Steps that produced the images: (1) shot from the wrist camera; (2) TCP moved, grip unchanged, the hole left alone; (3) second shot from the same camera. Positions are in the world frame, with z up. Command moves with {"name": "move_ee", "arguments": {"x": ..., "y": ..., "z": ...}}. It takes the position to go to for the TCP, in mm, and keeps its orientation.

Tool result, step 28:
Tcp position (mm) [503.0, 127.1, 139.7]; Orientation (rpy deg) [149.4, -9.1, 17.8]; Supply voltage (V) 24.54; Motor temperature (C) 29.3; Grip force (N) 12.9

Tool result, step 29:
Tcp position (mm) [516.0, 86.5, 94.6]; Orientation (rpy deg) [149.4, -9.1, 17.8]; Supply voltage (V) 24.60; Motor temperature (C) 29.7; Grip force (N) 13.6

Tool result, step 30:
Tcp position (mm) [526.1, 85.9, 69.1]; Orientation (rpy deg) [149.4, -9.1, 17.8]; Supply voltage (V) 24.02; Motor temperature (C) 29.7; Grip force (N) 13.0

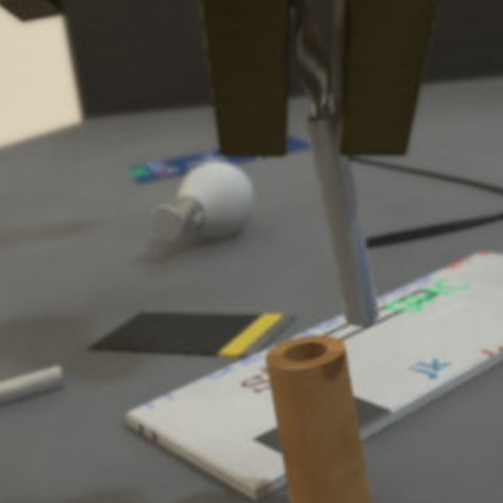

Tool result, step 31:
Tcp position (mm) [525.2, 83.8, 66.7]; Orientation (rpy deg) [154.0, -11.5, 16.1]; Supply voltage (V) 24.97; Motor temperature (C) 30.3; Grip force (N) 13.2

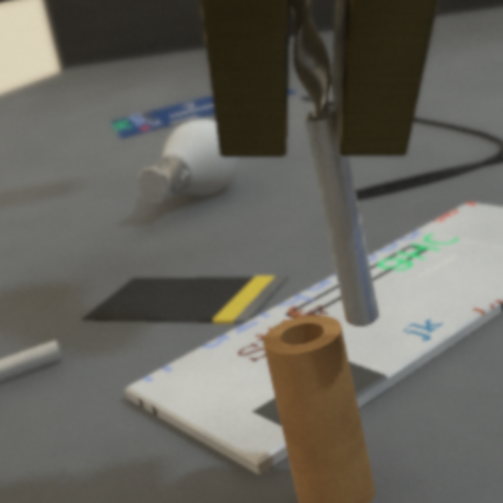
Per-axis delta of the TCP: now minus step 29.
[9.2, -2.7, -27.9]

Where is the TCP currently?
[525.2, 83.8, 66.7]

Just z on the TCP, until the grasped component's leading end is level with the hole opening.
{"name": "move_ee", "arguments": {"x": 525.2, "y": 83.8, "z": 63.1}}
